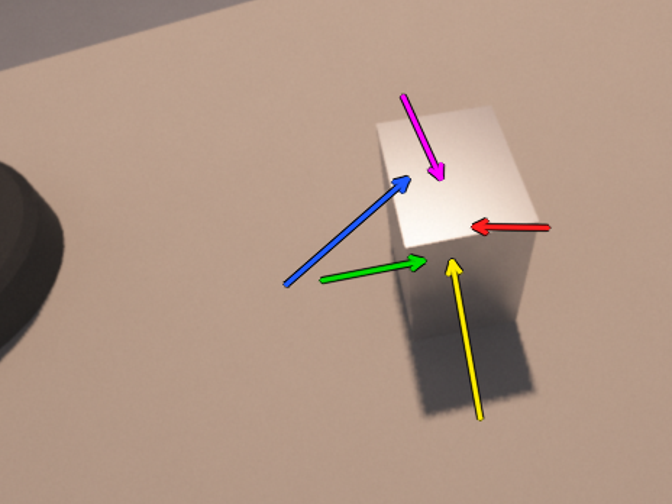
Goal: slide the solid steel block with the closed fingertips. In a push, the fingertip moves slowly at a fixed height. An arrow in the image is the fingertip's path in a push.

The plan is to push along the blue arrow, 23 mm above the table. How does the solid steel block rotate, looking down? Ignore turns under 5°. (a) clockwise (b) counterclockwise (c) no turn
a
